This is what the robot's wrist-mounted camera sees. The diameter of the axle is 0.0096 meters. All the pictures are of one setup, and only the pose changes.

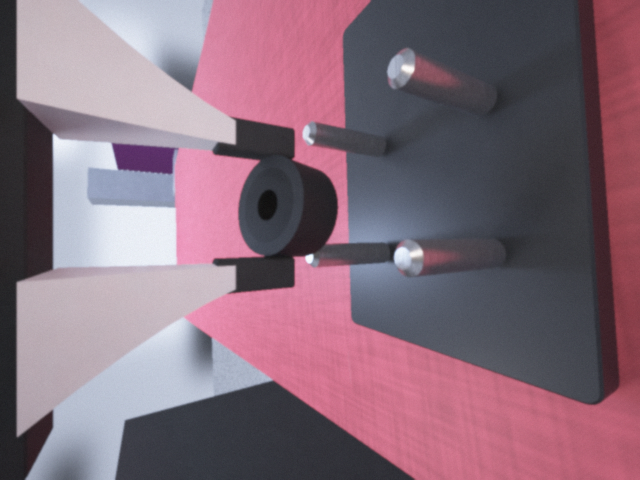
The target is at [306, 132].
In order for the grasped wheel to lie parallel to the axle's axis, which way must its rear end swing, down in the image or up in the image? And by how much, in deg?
Down, 9 degrees
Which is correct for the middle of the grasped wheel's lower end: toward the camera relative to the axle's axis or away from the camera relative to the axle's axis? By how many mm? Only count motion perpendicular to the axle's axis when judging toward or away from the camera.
Toward, 16.2 mm
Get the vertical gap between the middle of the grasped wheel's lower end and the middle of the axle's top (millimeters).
5.5 mm

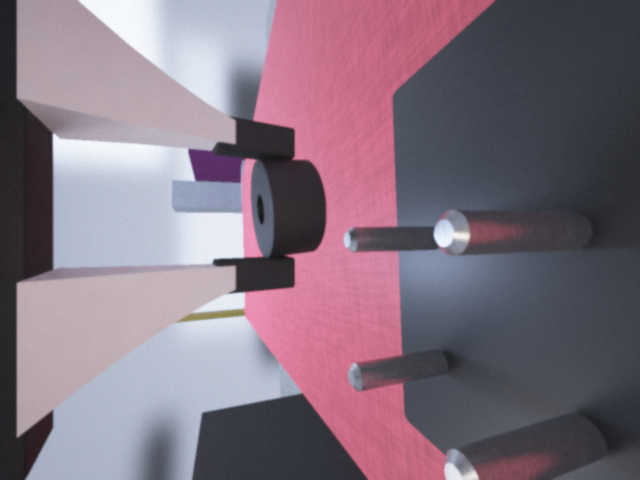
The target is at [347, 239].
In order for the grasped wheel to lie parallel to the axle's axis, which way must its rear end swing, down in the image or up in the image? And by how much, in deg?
Up, 5 degrees
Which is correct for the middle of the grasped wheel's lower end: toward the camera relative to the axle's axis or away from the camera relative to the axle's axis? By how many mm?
Away, 2.9 mm
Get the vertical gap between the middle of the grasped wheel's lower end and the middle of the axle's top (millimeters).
13.9 mm

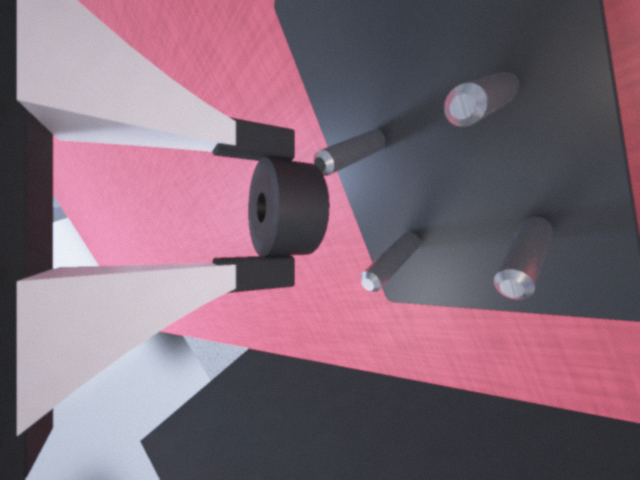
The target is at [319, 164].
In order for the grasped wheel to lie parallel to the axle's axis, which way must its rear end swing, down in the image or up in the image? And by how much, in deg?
Down, 27 degrees
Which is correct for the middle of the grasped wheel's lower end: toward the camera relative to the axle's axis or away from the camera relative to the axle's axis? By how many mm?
Away, 6.8 mm
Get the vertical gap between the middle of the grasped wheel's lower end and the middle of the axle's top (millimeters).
8.6 mm

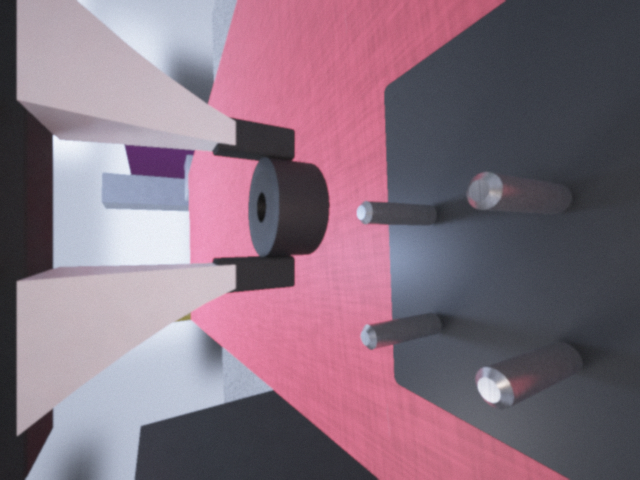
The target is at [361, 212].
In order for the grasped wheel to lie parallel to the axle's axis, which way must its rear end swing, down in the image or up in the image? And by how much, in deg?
0 degrees
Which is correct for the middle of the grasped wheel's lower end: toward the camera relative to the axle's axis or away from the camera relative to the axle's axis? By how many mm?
0.0 mm
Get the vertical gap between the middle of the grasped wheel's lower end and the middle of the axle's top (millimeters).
23.8 mm

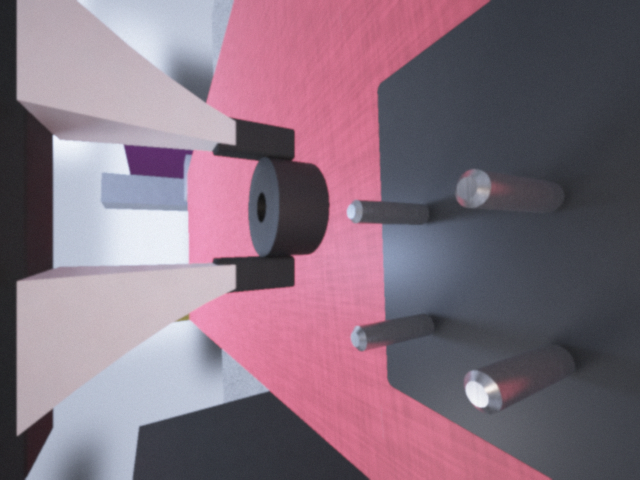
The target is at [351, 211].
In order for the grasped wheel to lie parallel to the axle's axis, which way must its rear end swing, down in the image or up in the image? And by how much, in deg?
0 degrees
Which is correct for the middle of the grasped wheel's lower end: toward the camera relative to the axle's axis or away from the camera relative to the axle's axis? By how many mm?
0.0 mm
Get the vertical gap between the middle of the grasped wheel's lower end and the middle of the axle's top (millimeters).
19.0 mm

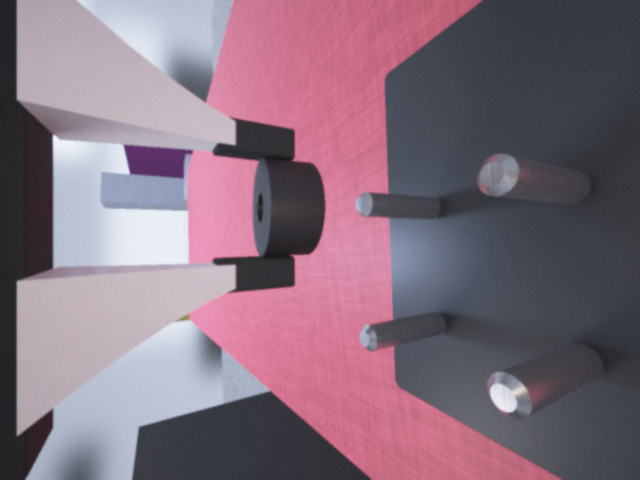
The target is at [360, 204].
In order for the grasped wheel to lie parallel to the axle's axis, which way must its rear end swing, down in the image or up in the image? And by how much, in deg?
Up, 1 degree
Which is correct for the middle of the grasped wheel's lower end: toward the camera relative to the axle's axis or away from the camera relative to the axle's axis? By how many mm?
Away, 5.2 mm
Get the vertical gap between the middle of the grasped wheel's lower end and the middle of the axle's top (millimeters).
18.8 mm

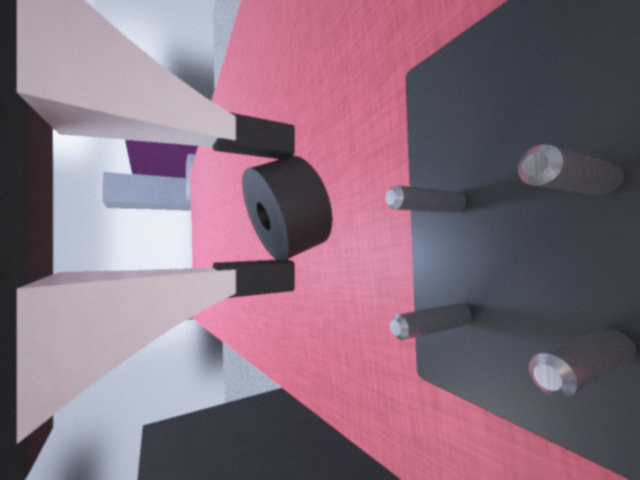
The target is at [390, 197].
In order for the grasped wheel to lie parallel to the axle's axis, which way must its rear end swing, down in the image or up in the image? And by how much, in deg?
Up, 21 degrees
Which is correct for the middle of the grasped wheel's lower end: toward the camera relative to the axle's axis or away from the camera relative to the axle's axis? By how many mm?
Away, 9.2 mm
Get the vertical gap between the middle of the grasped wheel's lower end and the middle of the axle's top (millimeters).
31.1 mm

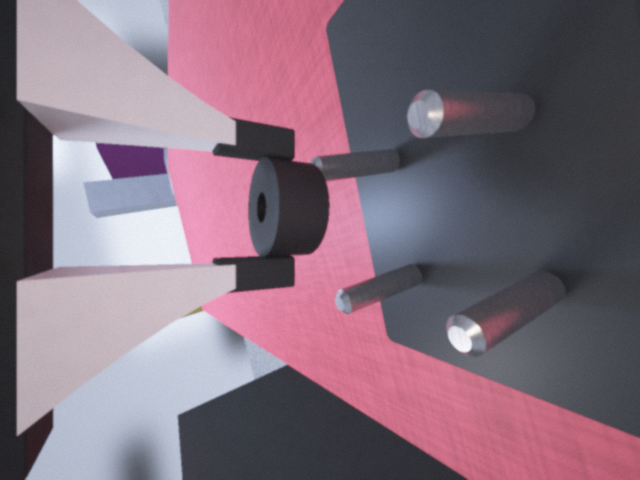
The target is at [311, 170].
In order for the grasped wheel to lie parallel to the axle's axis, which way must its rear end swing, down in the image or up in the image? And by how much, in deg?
Down, 12 degrees
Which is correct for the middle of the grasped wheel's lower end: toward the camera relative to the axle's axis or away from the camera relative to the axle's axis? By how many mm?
Away, 0.7 mm
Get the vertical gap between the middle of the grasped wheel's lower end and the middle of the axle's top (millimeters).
3.7 mm
